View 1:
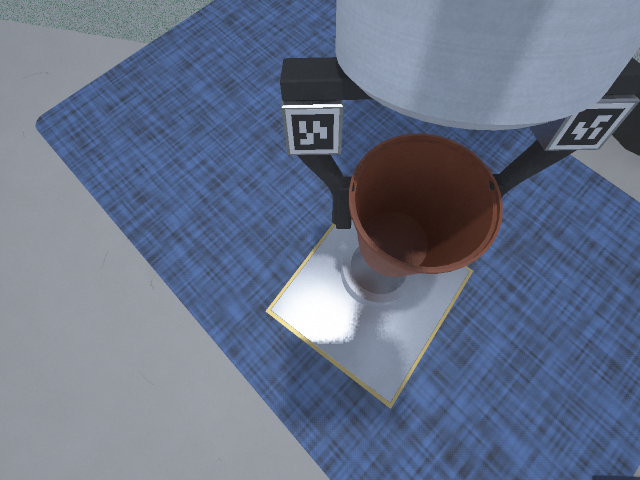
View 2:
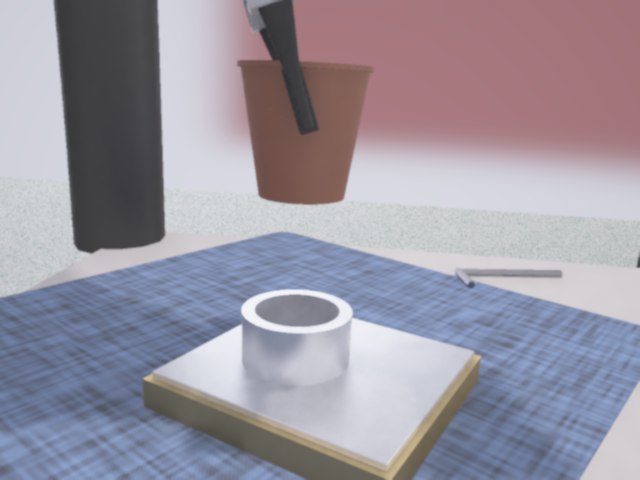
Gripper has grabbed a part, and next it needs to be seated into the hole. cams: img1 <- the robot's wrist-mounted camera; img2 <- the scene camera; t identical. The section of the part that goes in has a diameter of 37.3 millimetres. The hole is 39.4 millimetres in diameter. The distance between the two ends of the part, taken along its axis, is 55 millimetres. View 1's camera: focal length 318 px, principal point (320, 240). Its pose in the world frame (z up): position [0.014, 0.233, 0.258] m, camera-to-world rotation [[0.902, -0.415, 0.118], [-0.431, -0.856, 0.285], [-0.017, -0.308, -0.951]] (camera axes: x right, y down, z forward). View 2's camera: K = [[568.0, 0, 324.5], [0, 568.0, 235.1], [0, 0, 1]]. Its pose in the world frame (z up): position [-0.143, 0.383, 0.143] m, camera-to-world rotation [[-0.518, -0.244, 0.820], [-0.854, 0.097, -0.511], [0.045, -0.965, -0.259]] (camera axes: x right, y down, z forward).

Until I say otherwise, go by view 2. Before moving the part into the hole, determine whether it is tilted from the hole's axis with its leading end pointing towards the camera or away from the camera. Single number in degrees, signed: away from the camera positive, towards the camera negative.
0
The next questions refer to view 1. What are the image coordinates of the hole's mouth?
(379, 265)
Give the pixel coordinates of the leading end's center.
(393, 242)
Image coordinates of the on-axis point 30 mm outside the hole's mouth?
(387, 254)
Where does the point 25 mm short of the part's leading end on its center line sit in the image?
(405, 226)
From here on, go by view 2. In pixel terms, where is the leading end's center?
(301, 196)
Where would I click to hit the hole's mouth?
(297, 309)
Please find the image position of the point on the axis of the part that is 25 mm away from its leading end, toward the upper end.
(303, 138)
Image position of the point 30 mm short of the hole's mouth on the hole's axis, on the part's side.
(299, 246)
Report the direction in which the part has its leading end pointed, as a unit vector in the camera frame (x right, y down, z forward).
[-0.04, 0.97, 0.25]
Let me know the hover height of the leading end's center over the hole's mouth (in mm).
53.3
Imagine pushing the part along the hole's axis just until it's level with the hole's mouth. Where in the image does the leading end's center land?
(297, 310)
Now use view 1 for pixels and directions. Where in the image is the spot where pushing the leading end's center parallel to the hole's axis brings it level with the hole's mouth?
(378, 265)
